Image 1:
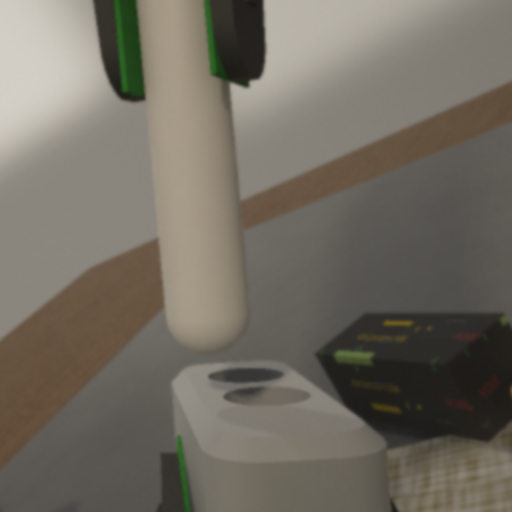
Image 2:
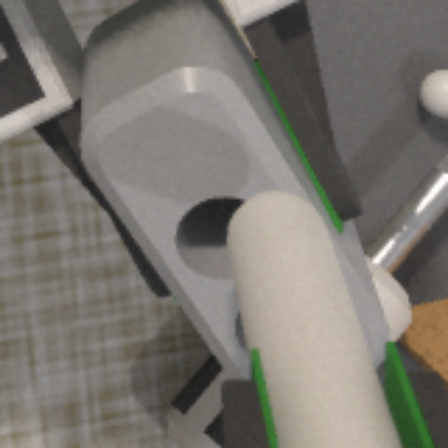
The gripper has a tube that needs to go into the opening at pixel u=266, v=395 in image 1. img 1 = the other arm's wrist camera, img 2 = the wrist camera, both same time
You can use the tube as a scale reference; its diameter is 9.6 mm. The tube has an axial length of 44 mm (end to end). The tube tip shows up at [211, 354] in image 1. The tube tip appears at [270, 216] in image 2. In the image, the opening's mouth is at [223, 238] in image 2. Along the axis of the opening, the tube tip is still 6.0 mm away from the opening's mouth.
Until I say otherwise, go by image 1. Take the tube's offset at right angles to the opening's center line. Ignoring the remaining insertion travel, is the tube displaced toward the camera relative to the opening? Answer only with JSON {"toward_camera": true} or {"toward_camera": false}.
{"toward_camera": true}

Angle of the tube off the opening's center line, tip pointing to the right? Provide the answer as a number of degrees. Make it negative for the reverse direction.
1

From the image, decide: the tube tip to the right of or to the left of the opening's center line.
left

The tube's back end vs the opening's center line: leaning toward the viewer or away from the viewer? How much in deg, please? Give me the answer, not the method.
toward, 1°
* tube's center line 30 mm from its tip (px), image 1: [187, 96]
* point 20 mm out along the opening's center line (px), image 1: [255, 230]
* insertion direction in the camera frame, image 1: [0.07, 1.00, 0.03]
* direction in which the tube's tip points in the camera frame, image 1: [0.10, 0.99, 0.04]
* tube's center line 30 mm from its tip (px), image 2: [320, 401]
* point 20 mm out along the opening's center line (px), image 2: [241, 351]
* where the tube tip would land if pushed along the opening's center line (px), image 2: [264, 187]
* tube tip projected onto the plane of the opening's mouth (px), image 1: [215, 405]

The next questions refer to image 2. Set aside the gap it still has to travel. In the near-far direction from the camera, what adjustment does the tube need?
Move it farther from the camera.

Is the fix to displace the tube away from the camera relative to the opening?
Yes
